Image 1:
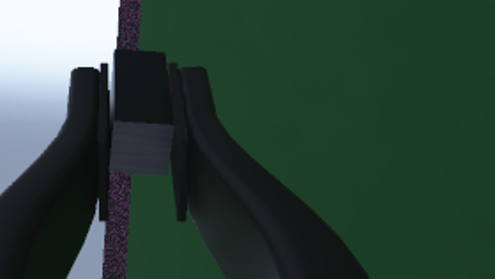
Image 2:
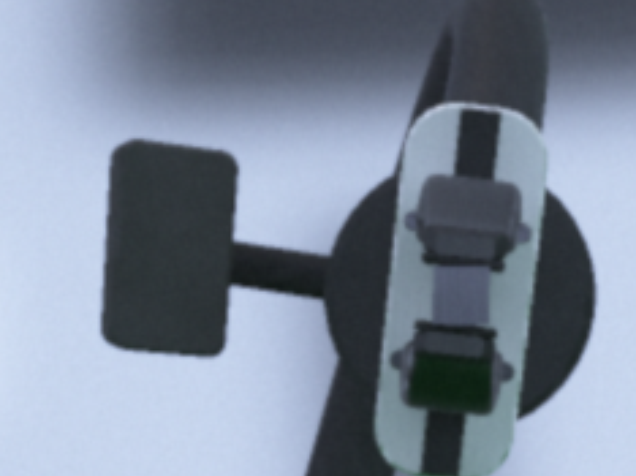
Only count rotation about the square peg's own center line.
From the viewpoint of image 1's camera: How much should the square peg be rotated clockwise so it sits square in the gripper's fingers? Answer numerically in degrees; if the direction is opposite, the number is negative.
-5
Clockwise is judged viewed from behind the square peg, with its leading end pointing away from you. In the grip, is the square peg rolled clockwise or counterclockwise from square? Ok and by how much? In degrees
clockwise, 5 degrees
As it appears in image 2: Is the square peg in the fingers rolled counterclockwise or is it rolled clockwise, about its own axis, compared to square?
counterclockwise
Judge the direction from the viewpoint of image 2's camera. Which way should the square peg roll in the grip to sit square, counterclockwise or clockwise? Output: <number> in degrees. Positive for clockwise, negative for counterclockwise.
5
